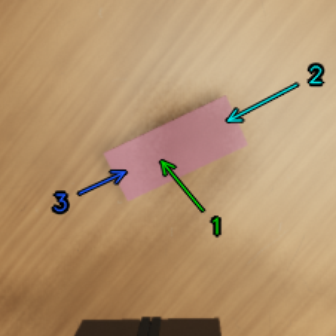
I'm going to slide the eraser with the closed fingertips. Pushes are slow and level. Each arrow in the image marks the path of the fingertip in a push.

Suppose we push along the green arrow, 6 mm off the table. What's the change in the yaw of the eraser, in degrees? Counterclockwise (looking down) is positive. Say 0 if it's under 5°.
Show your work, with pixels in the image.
The push goes from [202, 210] to [162, 161].
In the image, it goes mostly up.
The center of mass is at [176, 148].
The push's line passes left of the center of mass.
Pushing up, left of the center of mass, turns it clockwise.
Answer: -25
